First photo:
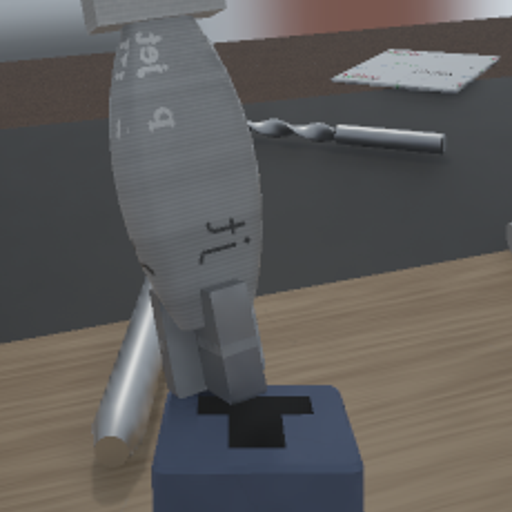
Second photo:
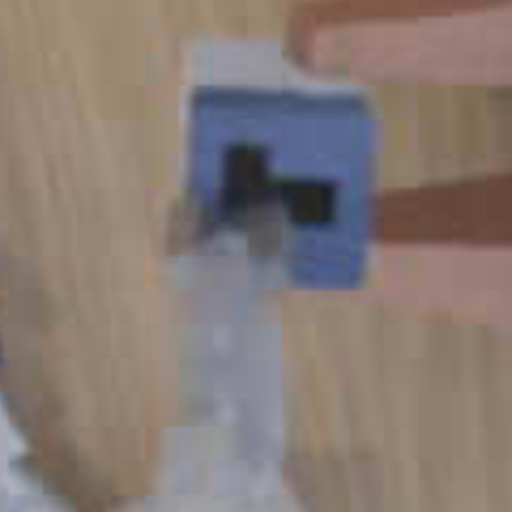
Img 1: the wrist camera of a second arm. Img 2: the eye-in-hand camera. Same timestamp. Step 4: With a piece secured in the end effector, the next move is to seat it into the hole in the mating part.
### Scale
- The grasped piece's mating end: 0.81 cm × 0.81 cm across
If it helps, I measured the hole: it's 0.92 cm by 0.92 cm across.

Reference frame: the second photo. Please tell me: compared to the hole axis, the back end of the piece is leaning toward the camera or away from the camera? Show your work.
Tip at (237, 228)
20 mm back along its center line: (231, 388)
If it were straight, that would be at (252, 337)
The difference has a component of 49.6 px away from the camera
At about 14.17 px/mm, that's 49.6 / 14.17 = 3.5 mm
Its back end leans asin(3.5 / 20) = 10° that way, so its tip points toward the camera
Answer: away
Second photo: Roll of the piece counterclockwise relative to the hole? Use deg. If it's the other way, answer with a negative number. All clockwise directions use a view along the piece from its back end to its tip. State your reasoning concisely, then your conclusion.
Across its tip, its midline runs from (191, 242) to (284, 214)
Matched to the hole, that would run from (188, 225) to (287, 232)
So it's rolled about 24° counterclockwise
Answer: 24
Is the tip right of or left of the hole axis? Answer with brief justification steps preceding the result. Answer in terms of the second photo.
Tip at (237, 228), hole at (278, 201)
Gap along the axis ≈ 1.2 mm
Pushed straight in, it lands at (236, 223)
Its miss has a component of 45.0 px left
Scale that way ≈ 12.69 px/mm
Offset = 45.0 / 12.69 = 3.5 mm
Answer: left
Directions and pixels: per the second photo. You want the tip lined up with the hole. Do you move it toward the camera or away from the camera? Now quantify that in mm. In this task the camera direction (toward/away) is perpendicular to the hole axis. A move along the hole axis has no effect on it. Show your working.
The second photo: tip at (237, 228), hole at (278, 201)
The first photo: tip at (230, 387), hole at (255, 420)
Let g be the gap along the axis, d the offset away from the second photo's camera, and s the offset to the right in the second photo
s ≈ -3.5 mm
In the second photo it looks 1.4 mm out along the axis: 0.34 g + 0.94 d + 0.04 s = 1.4
In the first photo it looks 2.4 mm out along the axis: 0.92 g - 0.1 d - 0.38 s = 2.4
Solving: g = 1.3 mm, d = 1.2 mm
Answer: toward, 1.2 mm
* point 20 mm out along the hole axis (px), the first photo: (252, 159)
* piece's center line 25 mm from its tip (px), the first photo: (170, 86)
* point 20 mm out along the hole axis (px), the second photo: (301, 304)
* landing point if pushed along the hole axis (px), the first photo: (230, 403)
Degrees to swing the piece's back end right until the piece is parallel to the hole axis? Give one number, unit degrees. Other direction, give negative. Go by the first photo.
11
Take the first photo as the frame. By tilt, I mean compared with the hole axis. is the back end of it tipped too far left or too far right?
left
